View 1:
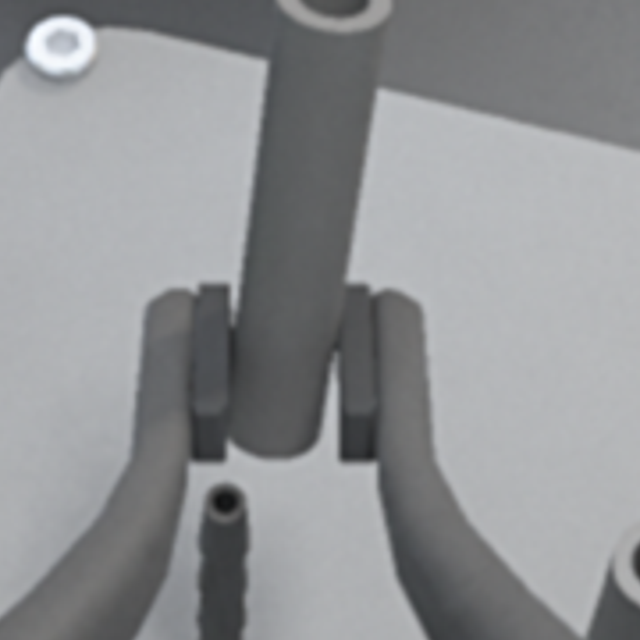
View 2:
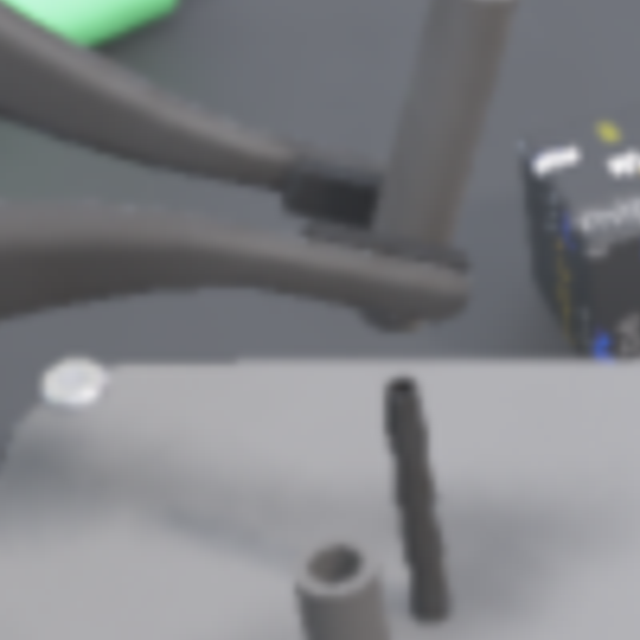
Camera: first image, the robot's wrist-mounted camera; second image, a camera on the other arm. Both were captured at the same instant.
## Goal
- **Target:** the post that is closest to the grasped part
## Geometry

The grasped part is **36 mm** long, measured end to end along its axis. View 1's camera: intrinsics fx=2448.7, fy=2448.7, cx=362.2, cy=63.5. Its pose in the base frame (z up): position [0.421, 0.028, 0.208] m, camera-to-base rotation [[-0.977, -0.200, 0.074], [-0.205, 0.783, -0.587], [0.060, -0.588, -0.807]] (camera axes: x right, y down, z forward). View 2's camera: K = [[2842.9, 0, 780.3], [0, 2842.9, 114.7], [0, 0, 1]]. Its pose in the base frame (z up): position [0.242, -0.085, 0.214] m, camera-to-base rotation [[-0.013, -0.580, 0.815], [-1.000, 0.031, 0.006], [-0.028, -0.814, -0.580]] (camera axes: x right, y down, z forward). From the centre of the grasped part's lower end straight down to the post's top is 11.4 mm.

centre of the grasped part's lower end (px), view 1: x=271, y=427
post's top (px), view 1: x=225, y=502
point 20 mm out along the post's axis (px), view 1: x=229, y=366
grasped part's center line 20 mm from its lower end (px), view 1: x=304, y=204
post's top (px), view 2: x=400, y=387
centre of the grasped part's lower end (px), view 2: x=392, y=309
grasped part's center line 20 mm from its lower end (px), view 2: x=440, y=130
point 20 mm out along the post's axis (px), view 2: x=376, y=210
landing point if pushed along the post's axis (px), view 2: x=405, y=408
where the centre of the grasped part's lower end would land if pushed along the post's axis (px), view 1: x=267, y=501
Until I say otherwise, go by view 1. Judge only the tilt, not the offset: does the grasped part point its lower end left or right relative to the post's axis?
left
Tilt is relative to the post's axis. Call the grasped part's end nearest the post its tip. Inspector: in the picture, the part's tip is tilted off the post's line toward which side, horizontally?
Left
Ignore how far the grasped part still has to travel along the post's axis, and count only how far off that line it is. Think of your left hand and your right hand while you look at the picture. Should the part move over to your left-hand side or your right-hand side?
It should move over to the left-hand side.
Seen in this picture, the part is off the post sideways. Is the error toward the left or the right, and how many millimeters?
Toward the right, 3.0 mm
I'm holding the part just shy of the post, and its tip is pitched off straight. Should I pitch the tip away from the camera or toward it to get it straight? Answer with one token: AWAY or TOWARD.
AWAY
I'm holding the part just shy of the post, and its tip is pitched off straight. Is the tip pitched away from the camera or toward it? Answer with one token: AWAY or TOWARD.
TOWARD
